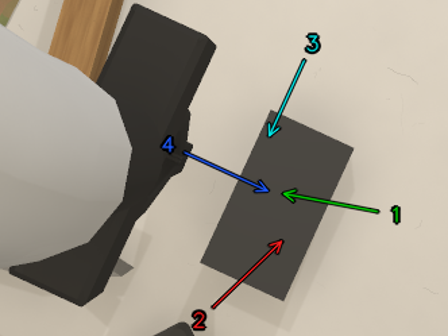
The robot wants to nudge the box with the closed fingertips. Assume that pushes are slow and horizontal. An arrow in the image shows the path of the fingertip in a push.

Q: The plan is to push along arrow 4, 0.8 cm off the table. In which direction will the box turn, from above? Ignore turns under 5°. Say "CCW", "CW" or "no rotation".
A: no rotation
